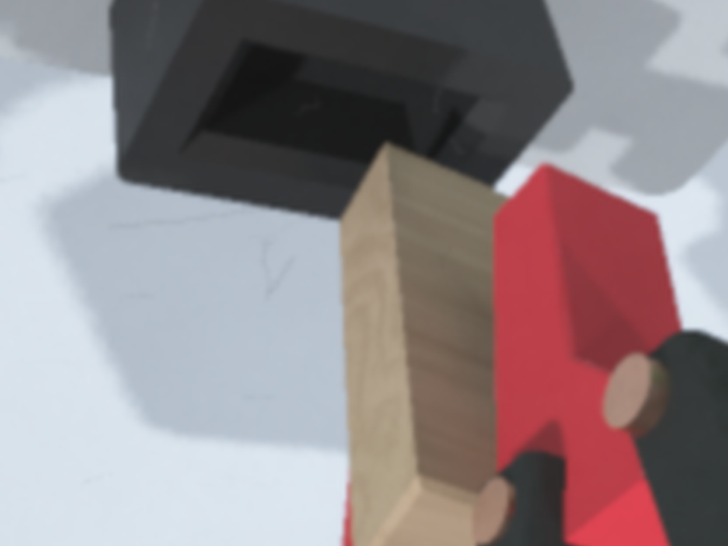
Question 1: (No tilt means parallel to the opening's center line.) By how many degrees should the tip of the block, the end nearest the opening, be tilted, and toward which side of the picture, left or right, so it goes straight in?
3° to the left

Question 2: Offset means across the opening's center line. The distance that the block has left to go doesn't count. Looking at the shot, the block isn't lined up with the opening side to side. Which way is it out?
Right

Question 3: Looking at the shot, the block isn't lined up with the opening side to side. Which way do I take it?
Left

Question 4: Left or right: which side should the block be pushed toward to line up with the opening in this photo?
left

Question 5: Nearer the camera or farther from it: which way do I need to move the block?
Nearer the camera.

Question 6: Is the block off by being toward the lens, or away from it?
Away from the lens, 8.1 mm.

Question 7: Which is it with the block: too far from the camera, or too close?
Too far from the camera, 8.1 mm.

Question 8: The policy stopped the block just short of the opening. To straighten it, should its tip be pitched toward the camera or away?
Its tip should be pitched toward the camera.

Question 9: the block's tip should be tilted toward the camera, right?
yes
